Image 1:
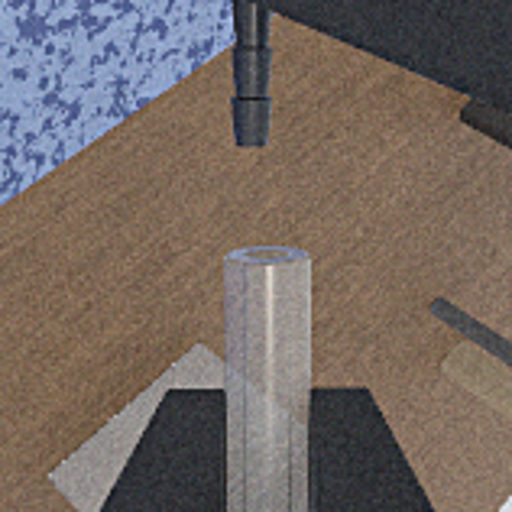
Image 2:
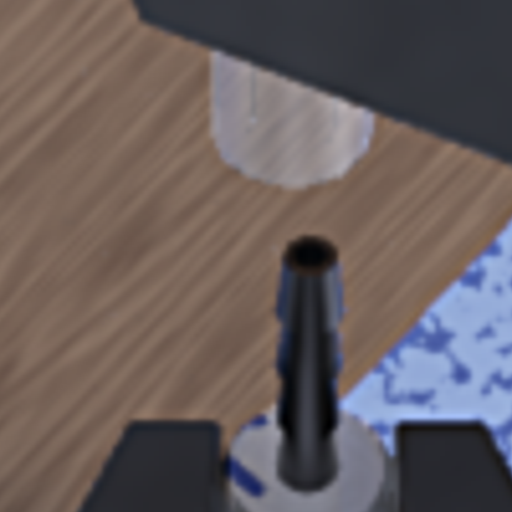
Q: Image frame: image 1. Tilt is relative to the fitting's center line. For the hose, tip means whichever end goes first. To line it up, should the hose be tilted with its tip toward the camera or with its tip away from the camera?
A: Tilt it 2° with its tip toward the camera.

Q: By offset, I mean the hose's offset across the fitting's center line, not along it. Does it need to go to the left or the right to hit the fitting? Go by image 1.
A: left

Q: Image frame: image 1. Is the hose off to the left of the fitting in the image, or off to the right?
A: It's off to the right.

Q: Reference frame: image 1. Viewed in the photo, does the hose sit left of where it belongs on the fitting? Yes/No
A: No
